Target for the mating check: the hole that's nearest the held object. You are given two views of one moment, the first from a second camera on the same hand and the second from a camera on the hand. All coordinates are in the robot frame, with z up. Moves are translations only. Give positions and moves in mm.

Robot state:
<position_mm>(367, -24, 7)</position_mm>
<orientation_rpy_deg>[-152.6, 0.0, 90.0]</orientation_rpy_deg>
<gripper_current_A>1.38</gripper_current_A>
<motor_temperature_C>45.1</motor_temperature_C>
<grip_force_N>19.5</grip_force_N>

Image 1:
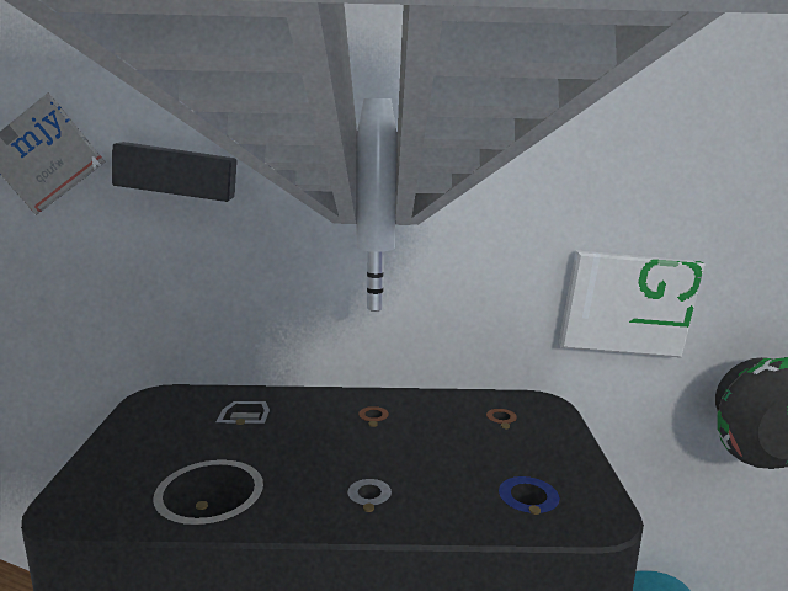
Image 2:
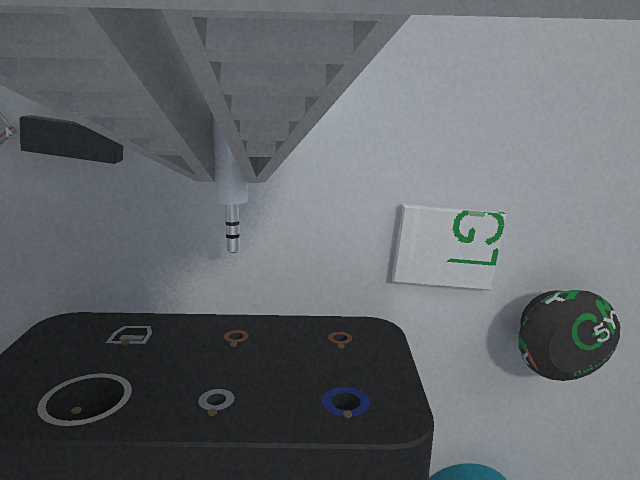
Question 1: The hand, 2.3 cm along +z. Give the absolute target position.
(367, -24, 30)
